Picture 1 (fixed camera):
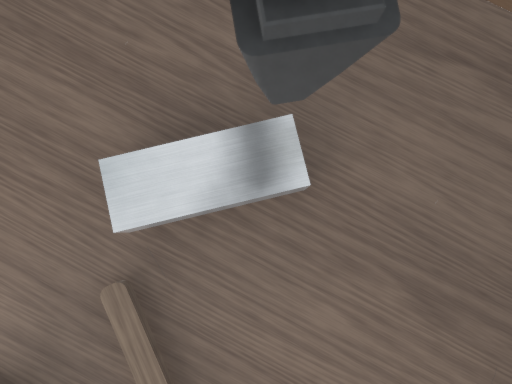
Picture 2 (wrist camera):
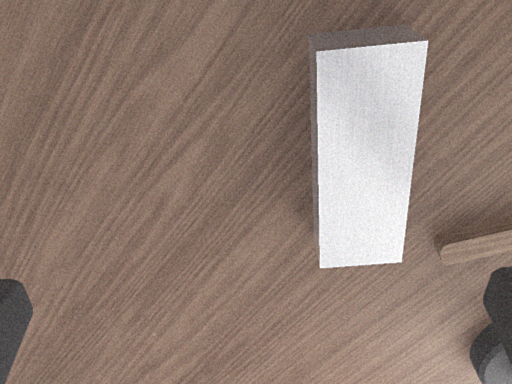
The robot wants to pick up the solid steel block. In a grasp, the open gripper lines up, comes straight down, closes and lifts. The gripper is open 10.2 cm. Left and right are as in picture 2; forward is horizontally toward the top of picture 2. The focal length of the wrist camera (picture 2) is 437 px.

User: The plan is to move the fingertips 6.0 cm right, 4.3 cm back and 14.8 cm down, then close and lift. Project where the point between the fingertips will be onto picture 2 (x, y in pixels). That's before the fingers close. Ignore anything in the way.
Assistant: [359, 147]

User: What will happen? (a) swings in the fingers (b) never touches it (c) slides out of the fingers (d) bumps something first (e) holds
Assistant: e
